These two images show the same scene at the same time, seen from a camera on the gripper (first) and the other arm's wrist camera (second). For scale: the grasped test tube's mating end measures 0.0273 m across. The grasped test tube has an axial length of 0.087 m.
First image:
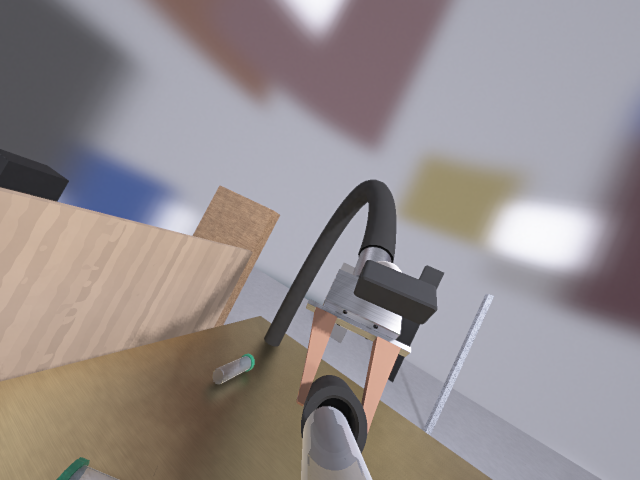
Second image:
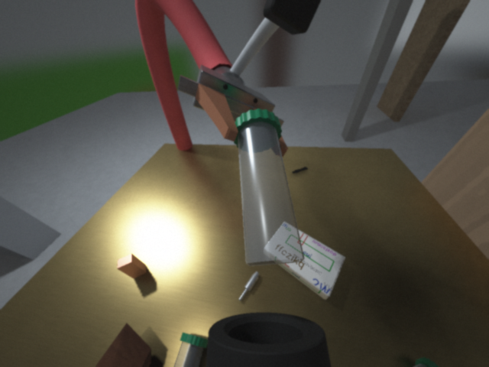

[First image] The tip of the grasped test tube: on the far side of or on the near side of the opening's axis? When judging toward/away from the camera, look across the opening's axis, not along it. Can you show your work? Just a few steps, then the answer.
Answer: The first image: tip at (326, 434), opening at (334, 425)
The second image: tip at (275, 263), opening at (264, 326)
Let g be the gap along the axis, d the offset away from the first image's camera, and s the offset to the right in the first image
s ≈ -5.6 mm
In the first image it looks 2.8 mm out along the axis: 0.28 g + 0.96 d + 0.05 s = 2.8
In the second image it looks 22.2 mm out along the axis: 0.97 g + 0.19 d - 0.16 s = 22.2
Solving: g = 22.6 mm, d = -3.4 mm
So: Near side

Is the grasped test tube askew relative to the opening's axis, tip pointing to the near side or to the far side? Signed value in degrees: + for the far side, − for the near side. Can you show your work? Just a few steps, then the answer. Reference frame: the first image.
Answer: If it were straight, the grasped test tube would be seen about 17° from end-on
It's seen about 20° from end-on
Its tail end leans 20 - 17 = 3° to the far side, so its tip points to the near side
So: -3

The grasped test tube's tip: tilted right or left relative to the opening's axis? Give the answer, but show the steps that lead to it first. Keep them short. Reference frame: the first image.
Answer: Tip at (326, 434)
30 mm back along its center line: (331, 464)
If it were straight, that would be at (329, 460)
The difference has a component of 1.8 px right
At about 2.24 px/mm, that's 1.8 / 2.24 = 0.8 mm
Its tail end leans asin(0.8 / 30) = 2° that way, so its tip points left
So: Left

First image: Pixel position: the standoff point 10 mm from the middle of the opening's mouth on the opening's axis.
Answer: (335, 431)

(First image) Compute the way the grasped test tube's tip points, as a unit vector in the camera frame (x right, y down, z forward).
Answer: [-0.05, 0.38, 0.92]

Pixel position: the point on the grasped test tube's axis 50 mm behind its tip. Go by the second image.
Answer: (262, 173)

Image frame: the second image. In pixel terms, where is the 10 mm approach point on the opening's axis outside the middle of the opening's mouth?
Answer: (263, 296)

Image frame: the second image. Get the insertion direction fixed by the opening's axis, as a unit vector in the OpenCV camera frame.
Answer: [0.02, 0.90, -0.45]

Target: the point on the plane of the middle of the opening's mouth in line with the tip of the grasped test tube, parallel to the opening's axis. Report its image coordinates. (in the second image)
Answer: (280, 325)

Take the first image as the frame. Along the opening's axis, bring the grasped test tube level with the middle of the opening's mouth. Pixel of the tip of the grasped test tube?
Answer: (325, 421)

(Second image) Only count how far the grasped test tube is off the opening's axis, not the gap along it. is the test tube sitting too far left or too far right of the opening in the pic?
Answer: too far right

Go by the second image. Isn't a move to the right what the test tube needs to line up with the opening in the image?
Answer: No
